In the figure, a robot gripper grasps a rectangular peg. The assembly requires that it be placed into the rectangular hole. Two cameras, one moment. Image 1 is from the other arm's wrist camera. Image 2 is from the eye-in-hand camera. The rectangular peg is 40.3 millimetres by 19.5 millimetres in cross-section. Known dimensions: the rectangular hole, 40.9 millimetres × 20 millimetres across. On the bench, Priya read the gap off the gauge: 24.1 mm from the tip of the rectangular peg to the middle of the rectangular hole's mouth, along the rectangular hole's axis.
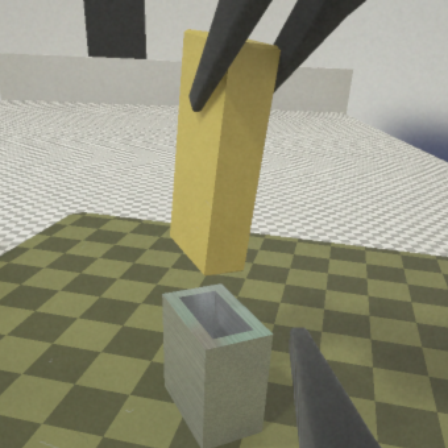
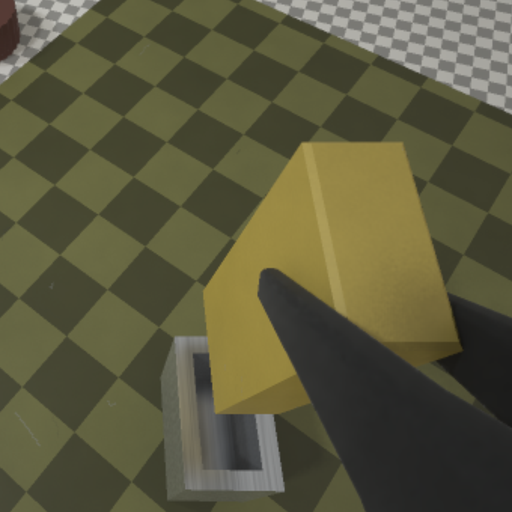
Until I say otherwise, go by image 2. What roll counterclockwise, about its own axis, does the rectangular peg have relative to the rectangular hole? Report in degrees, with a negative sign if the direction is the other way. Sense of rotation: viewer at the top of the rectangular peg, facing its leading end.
1
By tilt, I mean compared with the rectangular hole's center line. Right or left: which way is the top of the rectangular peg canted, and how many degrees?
Right, 3 degrees
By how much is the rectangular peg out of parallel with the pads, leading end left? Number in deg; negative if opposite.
0
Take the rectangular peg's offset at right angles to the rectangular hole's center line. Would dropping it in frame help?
Yes
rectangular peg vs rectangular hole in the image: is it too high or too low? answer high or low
high
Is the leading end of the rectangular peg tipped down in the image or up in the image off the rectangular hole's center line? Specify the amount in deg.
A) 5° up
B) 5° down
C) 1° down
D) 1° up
A
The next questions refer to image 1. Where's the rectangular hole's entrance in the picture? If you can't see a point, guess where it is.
(214, 312)
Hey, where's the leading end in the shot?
(204, 254)
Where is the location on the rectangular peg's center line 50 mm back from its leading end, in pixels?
(217, 144)
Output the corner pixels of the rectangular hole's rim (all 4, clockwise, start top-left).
(178, 297), (215, 290), (253, 330), (212, 339)
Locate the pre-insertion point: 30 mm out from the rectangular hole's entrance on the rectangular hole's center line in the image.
(216, 253)
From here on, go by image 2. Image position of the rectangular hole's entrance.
(225, 408)
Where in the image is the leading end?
(237, 350)
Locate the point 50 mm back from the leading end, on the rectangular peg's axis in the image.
(295, 303)
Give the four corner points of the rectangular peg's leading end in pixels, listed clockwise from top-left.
(205, 295), (255, 295), (272, 410), (217, 410)
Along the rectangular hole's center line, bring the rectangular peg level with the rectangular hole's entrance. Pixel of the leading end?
(223, 371)
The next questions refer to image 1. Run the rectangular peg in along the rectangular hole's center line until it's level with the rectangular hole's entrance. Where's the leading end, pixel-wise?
(203, 299)
